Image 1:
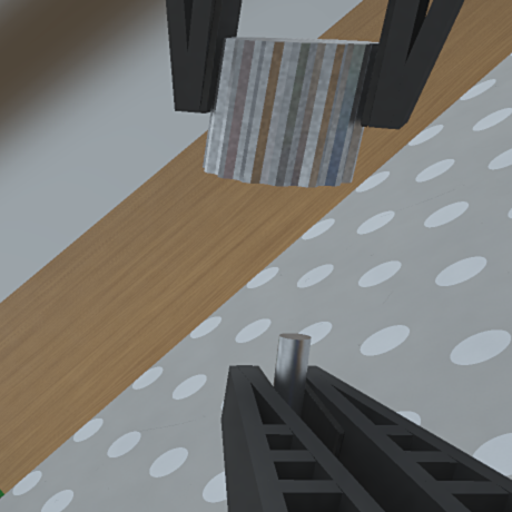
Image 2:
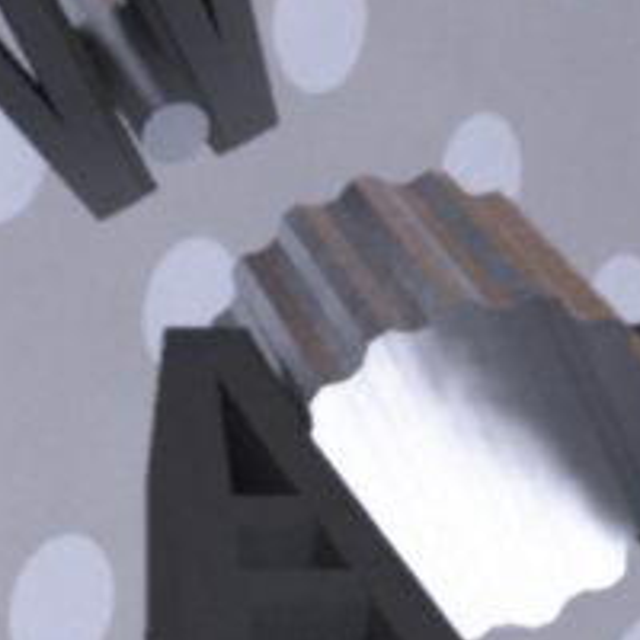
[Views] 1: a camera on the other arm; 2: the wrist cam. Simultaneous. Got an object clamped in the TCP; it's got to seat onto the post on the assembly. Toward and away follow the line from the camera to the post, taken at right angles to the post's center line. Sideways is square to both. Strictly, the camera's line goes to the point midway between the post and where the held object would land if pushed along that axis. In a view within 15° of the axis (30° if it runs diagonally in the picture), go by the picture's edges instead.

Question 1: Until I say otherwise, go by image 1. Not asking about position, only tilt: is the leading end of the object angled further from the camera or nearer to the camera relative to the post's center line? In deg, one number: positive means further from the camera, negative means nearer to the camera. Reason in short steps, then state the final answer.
If it were straight, the object would be seen about 88° from end-on
It's seen about 81° from end-on
Its tail end leans 88 - 81 = 7° nearer to the camera, so its leading end points further from the camera
So: 7

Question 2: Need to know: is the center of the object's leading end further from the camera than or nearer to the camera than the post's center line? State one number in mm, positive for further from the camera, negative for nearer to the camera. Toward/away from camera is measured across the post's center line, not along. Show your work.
Image 1: leading end at (275, 173), post at (295, 336)
Image 2: leading end at (384, 334), post at (175, 133)
Let g be the gap along the axis, d the offset away from image 1's camera, and s the offset to the right in image 1
s ≈ -5.9 mm
In image 1 it looks 26.0 mm out along the axis: 0.98 g + 0.21 d = 26.0
In image 2 it looks 18.6 mm out along the axis: 0.54 g + 0.76 d - 0.36 s = 18.6
Solving: g = 25.8 mm, d = 3.3 mm
So: 3.3

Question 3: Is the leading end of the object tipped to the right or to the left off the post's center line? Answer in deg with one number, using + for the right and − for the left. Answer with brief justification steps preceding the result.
Leading end at (275, 173)
10 mm back along its center line: (287, 107)
If it were straight, that would be at (282, 107)
The difference has a component of 5.1 px to the right
At about 6.77 px/mm, that's 5.1 / 6.77 = 0.8 mm
Its tail end leans asin(0.8 / 10) = 5° that way, so its leading end points to the left
So: -5

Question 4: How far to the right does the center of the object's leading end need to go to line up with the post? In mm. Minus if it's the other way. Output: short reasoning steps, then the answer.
Leading end at (275, 173), post at (295, 336)
Gap along the axis ≈ 25.9 mm
Pushed straight on, it lands at (258, 329)
Its miss has a component of 37.2 px to the left
Scale that way ≈ 6.3 px/mm
Offset = 37.2 / 6.3 = 5.9 mm
So: 5.9
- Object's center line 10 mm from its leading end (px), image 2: (431, 401)
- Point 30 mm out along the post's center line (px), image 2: (316, 343)
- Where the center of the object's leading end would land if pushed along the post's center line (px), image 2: (255, 155)
